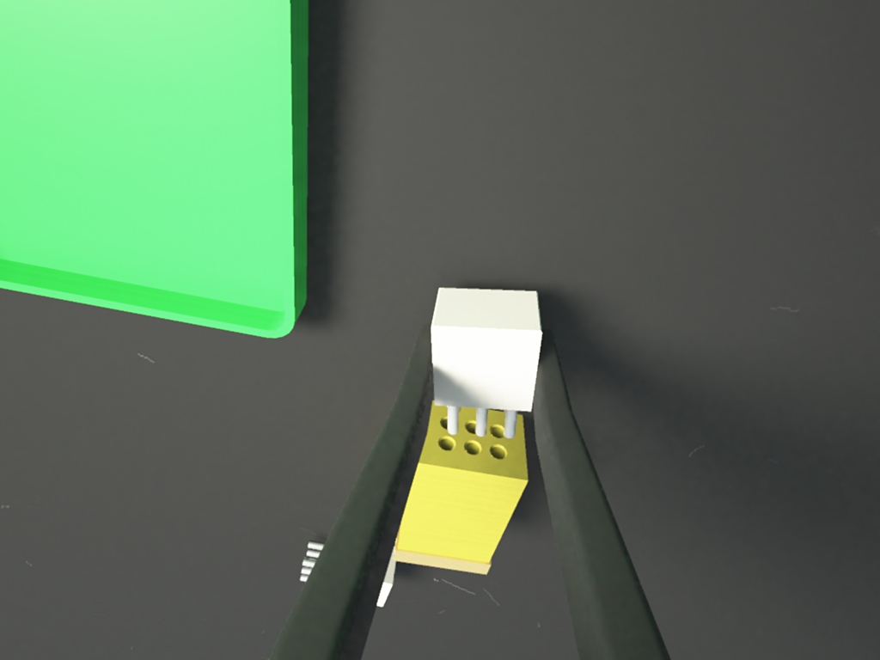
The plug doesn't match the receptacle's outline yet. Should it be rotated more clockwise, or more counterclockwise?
It should be rotated more counterclockwise.
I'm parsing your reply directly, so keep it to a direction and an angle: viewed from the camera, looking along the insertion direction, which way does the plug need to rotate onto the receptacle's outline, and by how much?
counterclockwise 2°
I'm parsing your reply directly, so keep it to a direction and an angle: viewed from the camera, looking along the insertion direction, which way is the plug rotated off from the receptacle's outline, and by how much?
clockwise 2°
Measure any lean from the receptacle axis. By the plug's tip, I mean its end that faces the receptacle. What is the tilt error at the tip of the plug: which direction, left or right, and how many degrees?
Right, 10°
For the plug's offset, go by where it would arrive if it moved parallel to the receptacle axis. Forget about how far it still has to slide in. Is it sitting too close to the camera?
Yes
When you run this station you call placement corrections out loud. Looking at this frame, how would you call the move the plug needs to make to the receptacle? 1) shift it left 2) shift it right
1
